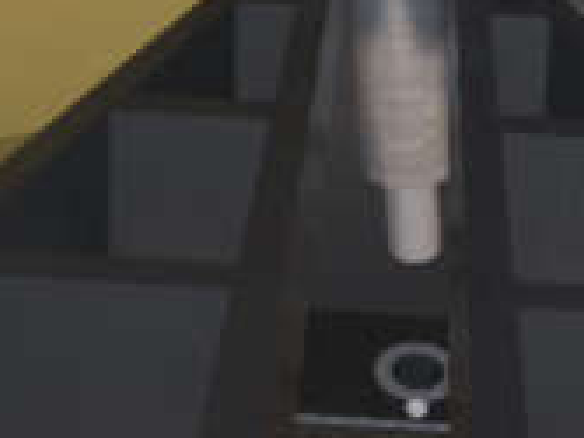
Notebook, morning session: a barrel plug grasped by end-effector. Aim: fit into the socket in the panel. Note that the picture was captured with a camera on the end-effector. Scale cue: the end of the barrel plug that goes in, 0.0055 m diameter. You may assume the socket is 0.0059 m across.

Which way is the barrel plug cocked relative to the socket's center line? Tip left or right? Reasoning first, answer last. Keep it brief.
Tip at [415, 252]
20 mm back along its center line: [403, 83]
If it were straight, that would be at [423, 86]
The difference has a component of 20.6 px left
At about 9.95 px/mm, that's 20.6 / 9.95 = 2.1 mm
Its tail end leans asin(2.1 / 20) = 6° that way, so its tip points right
Final answer: Right
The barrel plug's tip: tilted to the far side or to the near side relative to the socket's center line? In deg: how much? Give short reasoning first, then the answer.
Tip at [415, 252]
20 mm back along its center line: [403, 83]
If it were straight, that would be at [423, 86]
The difference has a component of 2.0 px to the far side
At about 5.27 px/mm, that's 2.0 / 5.27 = 0.4 mm
Its tail end leans asin(0.4 / 20) = 1° that way, so its tip points to the near side
Final answer: Near side, 1°
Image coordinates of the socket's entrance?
[417, 371]
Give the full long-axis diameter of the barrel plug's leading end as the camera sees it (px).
37 px
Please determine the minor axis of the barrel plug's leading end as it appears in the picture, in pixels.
22 px
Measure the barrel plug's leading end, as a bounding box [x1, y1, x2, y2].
[397, 241, 433, 263]
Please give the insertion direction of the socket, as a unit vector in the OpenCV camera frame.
[-0.02, 0.94, 0.35]
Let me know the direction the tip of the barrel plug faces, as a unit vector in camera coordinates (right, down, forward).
[0.08, 0.94, 0.33]
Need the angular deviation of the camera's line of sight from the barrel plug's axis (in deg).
55°
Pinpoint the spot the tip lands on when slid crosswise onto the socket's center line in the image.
[423, 252]
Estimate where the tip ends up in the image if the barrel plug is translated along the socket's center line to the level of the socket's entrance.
[410, 371]
